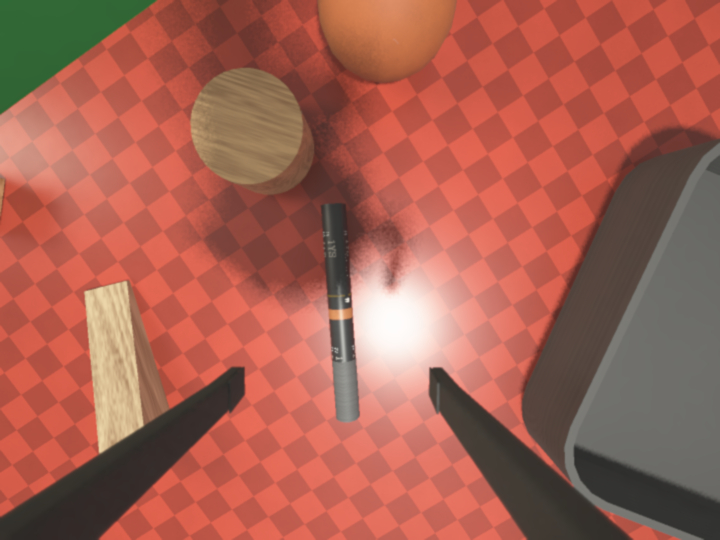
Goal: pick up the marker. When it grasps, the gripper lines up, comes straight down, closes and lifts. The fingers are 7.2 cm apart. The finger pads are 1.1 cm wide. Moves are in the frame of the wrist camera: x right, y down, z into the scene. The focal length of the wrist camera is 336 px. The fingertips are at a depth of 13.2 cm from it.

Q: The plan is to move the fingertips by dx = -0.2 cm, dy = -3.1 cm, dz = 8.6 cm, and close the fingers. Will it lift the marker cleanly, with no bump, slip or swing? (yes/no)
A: yes

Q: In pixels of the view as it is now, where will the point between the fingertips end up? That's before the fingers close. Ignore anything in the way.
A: (343, 288)

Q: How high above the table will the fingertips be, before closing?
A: 0.8 cm

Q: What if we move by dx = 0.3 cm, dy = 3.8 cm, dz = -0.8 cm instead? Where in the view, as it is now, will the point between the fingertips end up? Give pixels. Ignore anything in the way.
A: (344, 492)
